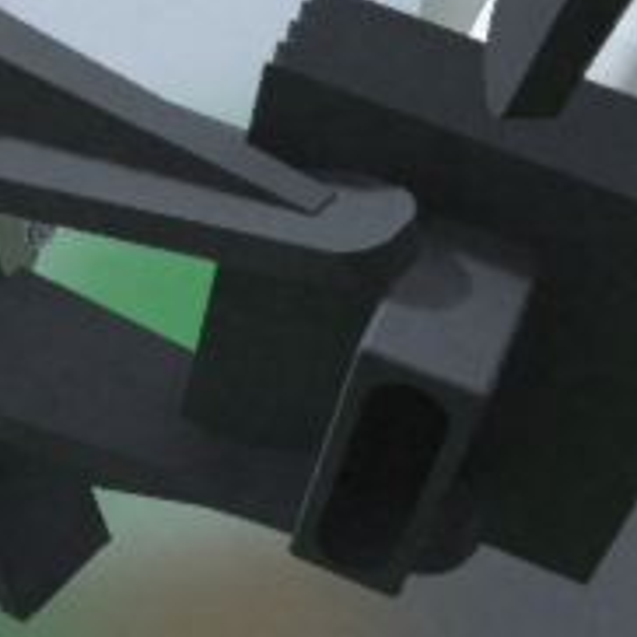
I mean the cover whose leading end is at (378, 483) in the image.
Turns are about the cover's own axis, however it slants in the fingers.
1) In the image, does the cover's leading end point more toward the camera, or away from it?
Toward
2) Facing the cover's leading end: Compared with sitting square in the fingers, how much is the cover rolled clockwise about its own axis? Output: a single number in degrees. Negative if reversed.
25
